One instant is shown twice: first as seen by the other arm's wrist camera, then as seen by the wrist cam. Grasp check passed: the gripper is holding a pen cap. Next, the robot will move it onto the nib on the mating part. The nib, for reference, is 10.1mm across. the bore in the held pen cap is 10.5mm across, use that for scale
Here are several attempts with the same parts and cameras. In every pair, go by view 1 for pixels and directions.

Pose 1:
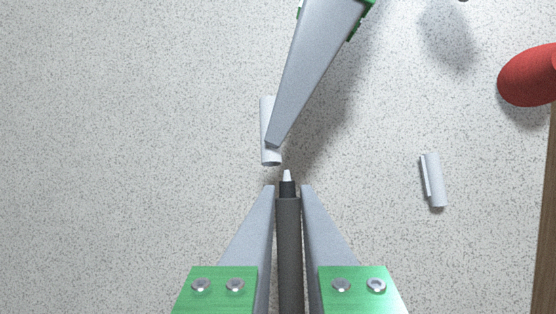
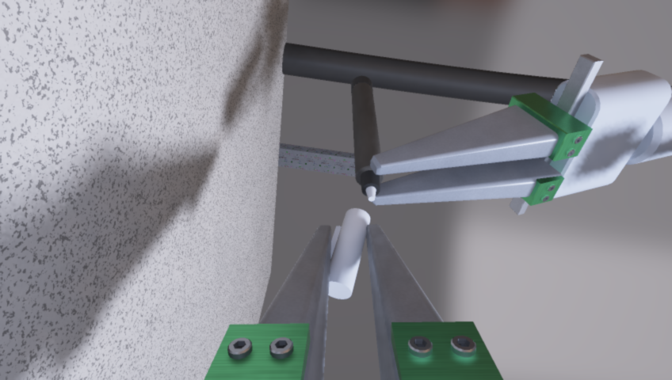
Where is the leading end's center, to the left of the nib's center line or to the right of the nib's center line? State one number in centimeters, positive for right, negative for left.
-0.86

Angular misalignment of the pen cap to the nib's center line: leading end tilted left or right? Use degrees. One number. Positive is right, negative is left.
1

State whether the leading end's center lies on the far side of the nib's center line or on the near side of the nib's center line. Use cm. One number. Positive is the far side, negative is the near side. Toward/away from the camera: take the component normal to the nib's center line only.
0.64

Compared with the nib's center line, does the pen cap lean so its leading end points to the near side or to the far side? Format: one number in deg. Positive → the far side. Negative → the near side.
-14
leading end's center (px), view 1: [271, 164]
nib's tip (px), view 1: [286, 169]

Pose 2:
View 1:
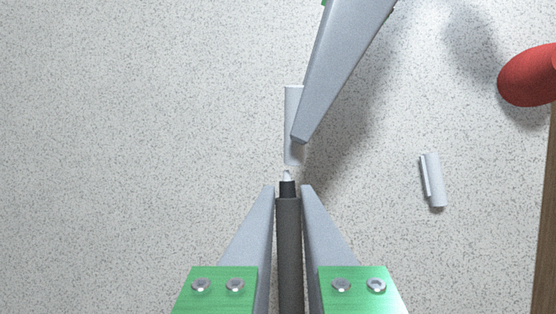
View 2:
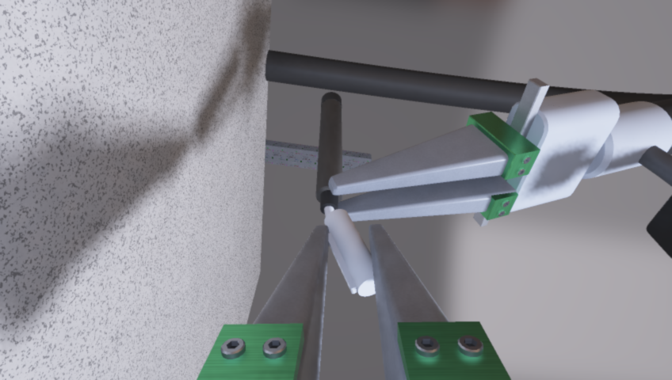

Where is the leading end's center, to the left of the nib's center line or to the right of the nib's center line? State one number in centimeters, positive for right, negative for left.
0.46

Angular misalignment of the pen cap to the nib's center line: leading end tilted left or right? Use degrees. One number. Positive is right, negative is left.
-3

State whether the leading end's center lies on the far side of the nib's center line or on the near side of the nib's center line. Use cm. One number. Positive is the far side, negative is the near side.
-0.35

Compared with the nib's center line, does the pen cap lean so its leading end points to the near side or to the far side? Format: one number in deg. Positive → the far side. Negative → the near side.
21
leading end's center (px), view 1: [294, 162]
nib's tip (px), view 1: [286, 169]
